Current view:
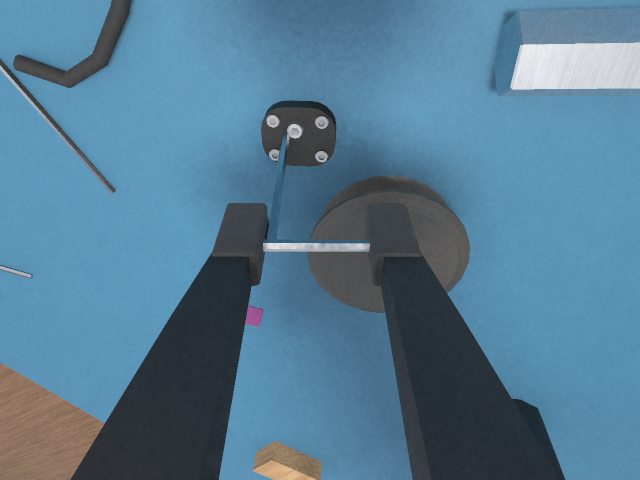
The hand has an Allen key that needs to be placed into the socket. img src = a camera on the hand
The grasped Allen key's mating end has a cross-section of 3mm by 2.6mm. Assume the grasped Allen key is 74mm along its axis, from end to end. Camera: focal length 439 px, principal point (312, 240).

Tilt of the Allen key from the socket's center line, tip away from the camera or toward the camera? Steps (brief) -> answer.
Tip at (286, 134)
50 mm back along its center line: (276, 200)
If it were straight, that would be at (263, 207)
The difference has a component of 10.2 px toward the camera
At about 2.71 px/mm, that's 10.2 / 2.71 = 3.8 mm
Its rear end leans asin(3.8 / 50) = 4° that way, so its tip points away from the camera
Answer: Away
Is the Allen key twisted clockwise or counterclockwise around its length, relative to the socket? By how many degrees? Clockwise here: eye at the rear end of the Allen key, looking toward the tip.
Can't tell exactly from this view: probably between 19° clockwise and 15° counterclockwise. I'd look again from closer, or from another side.
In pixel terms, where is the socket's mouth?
(294, 131)
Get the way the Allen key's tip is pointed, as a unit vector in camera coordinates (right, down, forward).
[0.01, -0.59, 0.81]
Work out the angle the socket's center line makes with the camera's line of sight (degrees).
26°
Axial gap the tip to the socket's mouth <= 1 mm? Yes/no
No
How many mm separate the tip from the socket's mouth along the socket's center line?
5.2 mm
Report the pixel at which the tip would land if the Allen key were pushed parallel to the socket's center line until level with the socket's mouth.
(287, 128)
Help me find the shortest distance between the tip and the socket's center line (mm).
3.1 mm
